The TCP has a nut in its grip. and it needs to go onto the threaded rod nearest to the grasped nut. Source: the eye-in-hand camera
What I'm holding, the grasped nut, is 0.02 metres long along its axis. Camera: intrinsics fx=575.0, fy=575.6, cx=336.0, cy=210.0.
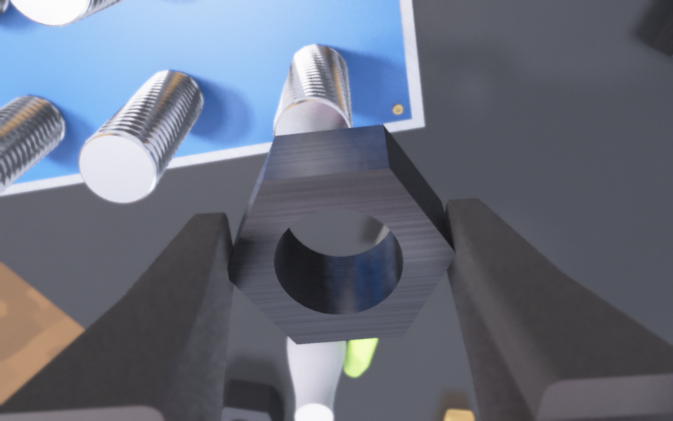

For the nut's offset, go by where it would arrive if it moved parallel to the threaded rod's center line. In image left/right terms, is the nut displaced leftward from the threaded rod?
No

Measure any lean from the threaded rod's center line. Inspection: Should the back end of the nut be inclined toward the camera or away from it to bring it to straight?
The back end should be inclined 2° toward the camera.

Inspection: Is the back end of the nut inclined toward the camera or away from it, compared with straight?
The back end is inclined 2° away from the camera.

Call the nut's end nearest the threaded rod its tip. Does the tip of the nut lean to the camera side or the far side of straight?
It leans to the camera side, by 2°.

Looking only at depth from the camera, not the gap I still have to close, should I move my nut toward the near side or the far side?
Toward the far side.

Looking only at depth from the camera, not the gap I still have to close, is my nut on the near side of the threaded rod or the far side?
It's on the near side.
